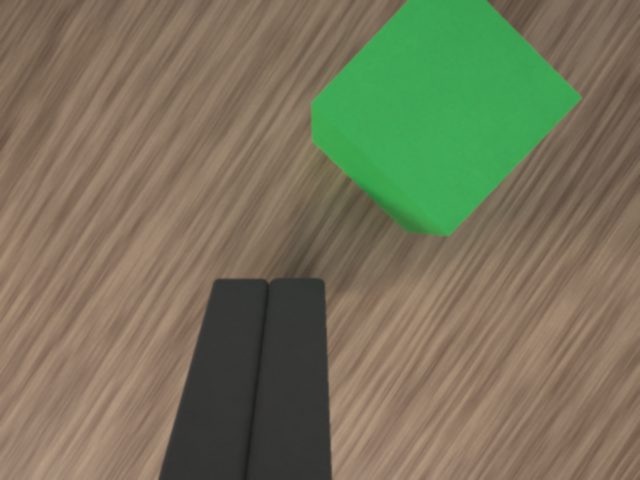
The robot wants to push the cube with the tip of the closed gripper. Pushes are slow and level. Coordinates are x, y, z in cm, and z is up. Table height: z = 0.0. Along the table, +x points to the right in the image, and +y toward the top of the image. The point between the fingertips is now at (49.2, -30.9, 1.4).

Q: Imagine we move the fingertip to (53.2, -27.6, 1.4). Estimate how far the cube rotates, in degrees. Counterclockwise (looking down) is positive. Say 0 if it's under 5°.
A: 44

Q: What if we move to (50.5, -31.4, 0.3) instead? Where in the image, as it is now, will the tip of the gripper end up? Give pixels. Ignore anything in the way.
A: (324, 319)
